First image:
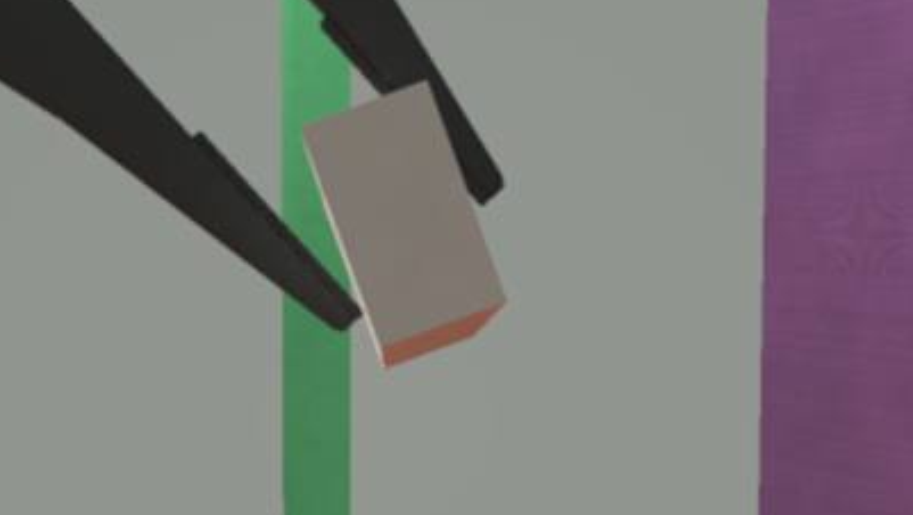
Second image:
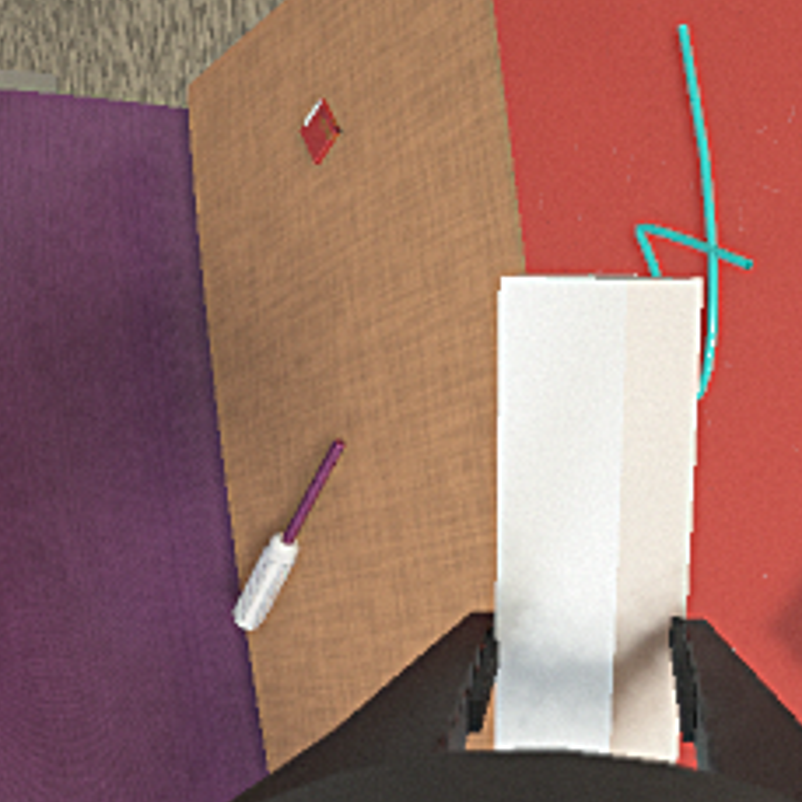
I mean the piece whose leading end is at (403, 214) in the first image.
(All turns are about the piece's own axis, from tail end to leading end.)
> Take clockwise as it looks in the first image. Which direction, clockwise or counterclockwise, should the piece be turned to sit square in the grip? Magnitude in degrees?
22 degrees counterclockwise
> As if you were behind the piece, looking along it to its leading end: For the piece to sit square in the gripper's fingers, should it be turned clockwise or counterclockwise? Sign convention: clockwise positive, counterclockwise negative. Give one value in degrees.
22
